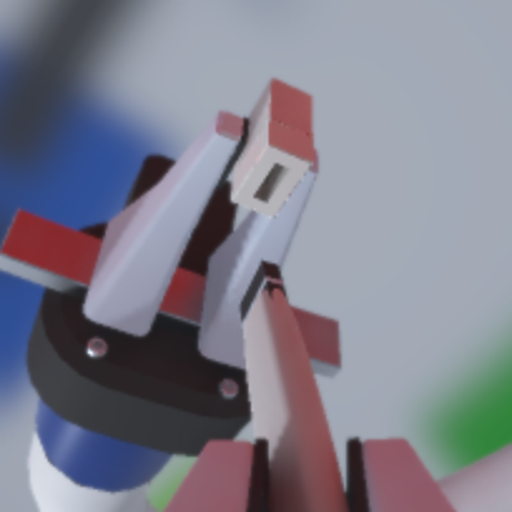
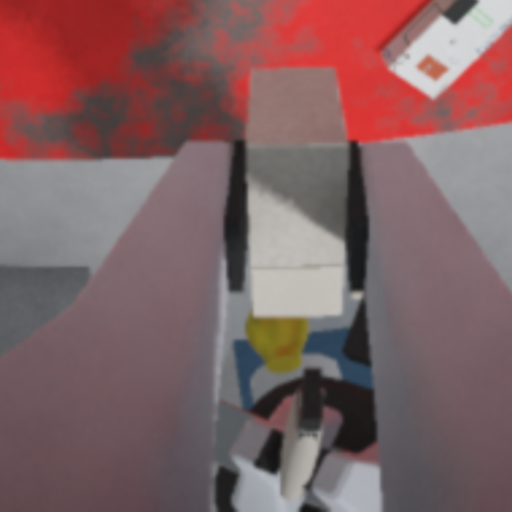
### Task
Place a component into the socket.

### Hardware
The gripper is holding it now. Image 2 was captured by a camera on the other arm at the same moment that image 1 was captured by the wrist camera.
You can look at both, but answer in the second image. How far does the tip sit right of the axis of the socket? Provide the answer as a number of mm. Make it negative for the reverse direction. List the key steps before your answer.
Tip at x=313, y=393, socket at x=295, y=271
Gap along the axis ≈ 29.1 mm
Pushed straight in, it lands at x=316, y=255
Its miss has a component of 20.7 px right
Scale that way ≈ 8.4 px/mm
Offset = 20.7 / 8.4 = 2.5 mm
Answer: +2.5
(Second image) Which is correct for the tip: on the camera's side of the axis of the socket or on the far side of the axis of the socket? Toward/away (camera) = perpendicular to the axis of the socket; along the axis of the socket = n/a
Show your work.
The second image: tip at x=313, y=393, socket at x=295, y=271
The first image: tip at x=258, y=284, socket at x=271, y=183
Let g be the gap along the axis, d the offset away from the second image's camera, and s the offset to the right in the second image
s ≈ 2.5 mm
In the second image it looks 19.0 mm out along the axis: 0.72 g - 0.69 d + 0.01 s = 19.0
In the first image it looks -1.2 mm across the axis (right is positive): 0.38 d - 0.93 s = -1.2
Solving: g = 29.2 mm, d = 3.0 mm
Answer: far side
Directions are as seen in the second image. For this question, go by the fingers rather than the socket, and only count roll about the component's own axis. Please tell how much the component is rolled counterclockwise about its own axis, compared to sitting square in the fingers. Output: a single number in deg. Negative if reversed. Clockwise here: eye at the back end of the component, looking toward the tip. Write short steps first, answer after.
Across its tip, its midline runs from x=304, y=392 to x=322, y=393
Square in the fingers, that would run from x=305, y=389 to x=321, y=396
So it's rolled about 26° clockwise
Answer: -26
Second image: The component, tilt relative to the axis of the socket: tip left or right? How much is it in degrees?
right, 4°
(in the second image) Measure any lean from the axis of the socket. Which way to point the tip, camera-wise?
Away from the camera.
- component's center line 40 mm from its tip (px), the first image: x=305, y=497
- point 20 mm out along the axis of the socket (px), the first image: x=267, y=259
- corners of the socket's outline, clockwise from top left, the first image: x=275, y=162, x=290, y=168, x=266, y=203, x=252, y=197
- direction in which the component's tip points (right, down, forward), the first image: [-0.17, -0.45, 0.88]
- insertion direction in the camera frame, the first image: [0.01, -0.63, 0.78]
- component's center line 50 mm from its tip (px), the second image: x=291, y=477
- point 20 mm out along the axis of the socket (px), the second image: x=295, y=371
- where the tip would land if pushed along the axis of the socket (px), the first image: x=265, y=167
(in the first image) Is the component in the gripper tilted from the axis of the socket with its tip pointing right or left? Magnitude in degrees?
left, 9°
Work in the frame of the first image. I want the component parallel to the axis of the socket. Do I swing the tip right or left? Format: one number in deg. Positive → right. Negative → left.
+9
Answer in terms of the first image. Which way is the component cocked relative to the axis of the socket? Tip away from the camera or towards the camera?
away
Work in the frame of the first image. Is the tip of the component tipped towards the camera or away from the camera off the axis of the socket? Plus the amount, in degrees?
away, 12°
